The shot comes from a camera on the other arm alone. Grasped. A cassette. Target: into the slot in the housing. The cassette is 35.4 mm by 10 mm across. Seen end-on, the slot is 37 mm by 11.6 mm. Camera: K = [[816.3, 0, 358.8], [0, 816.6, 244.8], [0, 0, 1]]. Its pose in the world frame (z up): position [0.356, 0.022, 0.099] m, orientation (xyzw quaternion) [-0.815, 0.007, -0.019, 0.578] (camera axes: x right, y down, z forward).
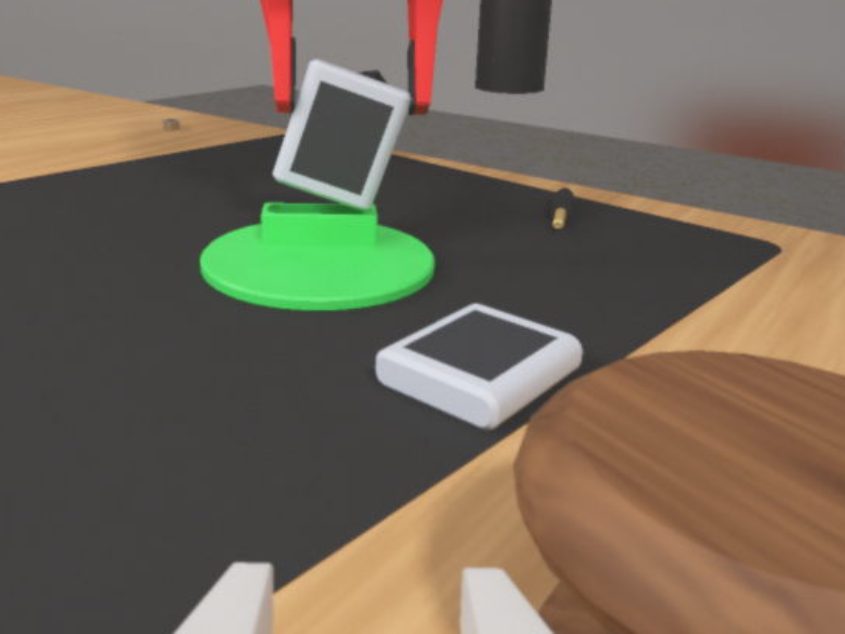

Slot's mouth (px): (319, 209)
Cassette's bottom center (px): (321, 193)
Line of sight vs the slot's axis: 73.2°
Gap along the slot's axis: 7 mm
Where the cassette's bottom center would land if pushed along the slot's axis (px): (320, 214)
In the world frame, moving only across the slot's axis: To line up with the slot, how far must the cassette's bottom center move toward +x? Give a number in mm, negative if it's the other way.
0
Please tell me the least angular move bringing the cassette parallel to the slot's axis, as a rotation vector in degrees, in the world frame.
[0, -19, 0]
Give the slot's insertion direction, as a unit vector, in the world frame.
[0.00, 0.00, -1.00]
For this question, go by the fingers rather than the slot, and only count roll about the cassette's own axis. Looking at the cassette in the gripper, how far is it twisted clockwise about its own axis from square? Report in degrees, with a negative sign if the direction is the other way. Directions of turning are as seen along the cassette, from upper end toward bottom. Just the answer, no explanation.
2.5
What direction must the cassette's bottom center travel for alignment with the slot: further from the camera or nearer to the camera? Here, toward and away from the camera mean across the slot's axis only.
Further
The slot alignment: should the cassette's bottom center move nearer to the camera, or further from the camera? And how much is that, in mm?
Further, 6 mm
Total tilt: 18.5°
